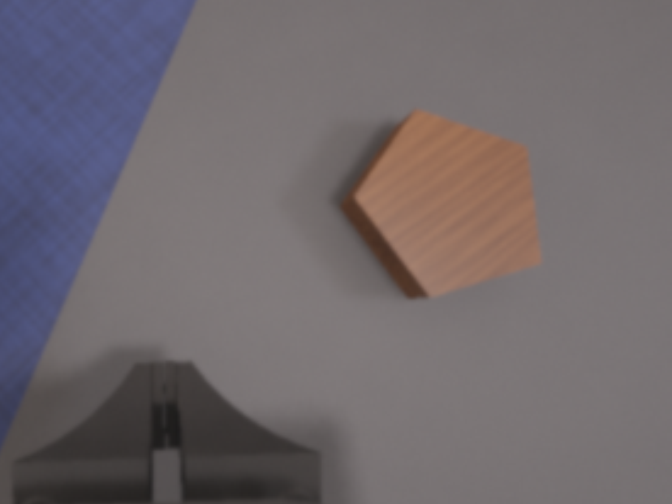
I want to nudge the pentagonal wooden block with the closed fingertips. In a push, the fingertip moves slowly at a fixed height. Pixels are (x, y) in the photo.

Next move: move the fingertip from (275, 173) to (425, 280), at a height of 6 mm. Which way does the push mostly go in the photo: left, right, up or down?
right

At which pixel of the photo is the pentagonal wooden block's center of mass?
(441, 205)

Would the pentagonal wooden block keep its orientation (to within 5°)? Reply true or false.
false
